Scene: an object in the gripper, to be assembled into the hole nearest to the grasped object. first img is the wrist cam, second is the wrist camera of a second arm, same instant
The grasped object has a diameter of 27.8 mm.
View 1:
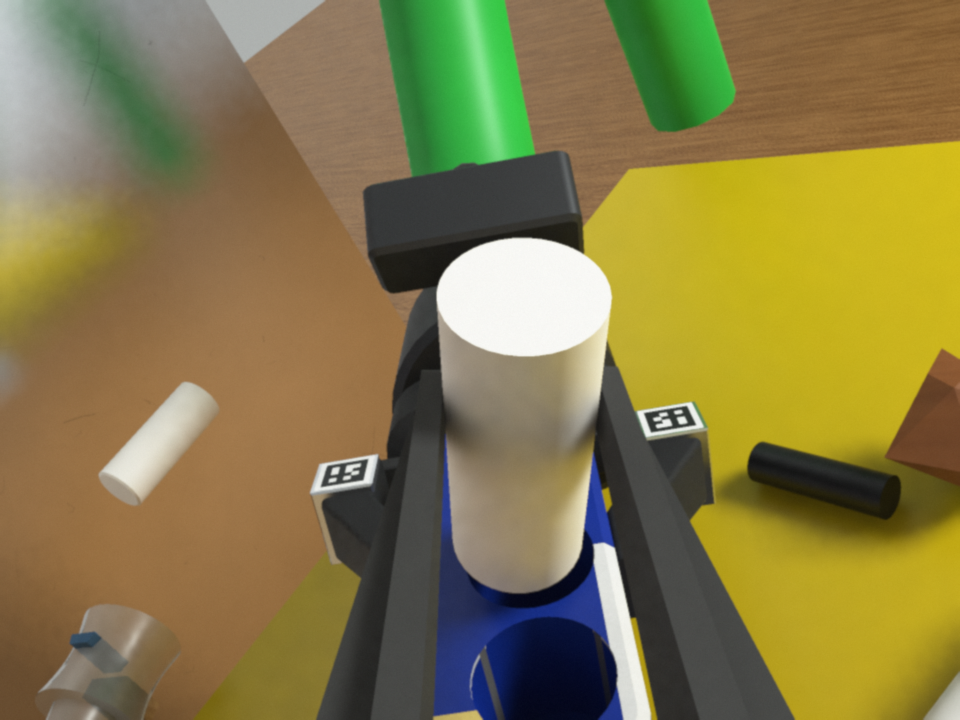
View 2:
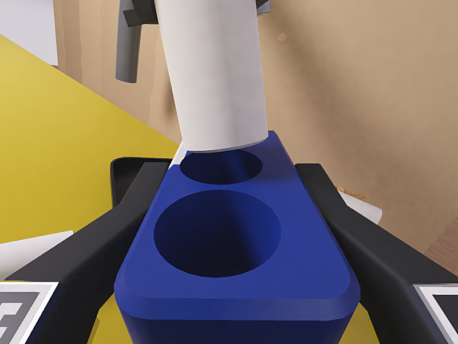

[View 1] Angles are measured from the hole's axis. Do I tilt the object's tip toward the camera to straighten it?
Yes.

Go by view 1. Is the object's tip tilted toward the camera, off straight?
No.

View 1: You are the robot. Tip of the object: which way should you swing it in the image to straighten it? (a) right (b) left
a

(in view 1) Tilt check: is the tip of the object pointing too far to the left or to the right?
left

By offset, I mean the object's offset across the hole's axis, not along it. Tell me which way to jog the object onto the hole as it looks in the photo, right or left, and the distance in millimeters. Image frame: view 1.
Right, 1.8 millimeters

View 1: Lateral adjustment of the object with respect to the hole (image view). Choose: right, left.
Right
